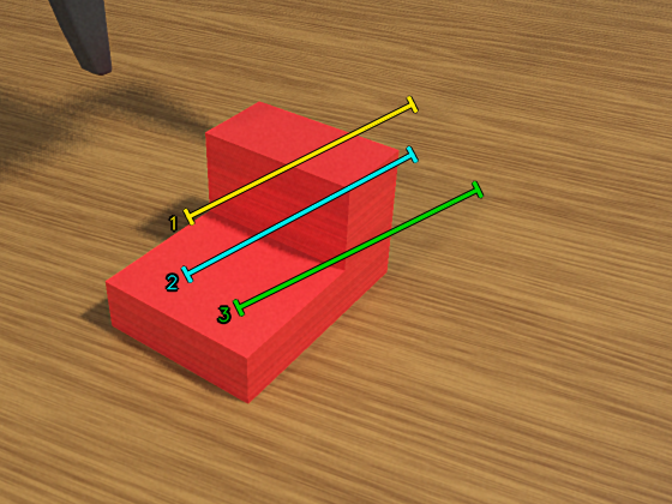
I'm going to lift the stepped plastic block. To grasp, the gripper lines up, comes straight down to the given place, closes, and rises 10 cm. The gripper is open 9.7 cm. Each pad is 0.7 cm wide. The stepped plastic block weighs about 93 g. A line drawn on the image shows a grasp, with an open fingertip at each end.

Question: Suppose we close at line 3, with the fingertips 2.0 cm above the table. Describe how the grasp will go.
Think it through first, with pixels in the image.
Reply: Open fingertips: [238, 307] and [477, 189]
Way in: clear.
The fingers overlap it by 2.5 cm from their tips.
They meet a corner or a slope.
That's too steep for friction to hold.
Answer: It slips out as the fingers close.
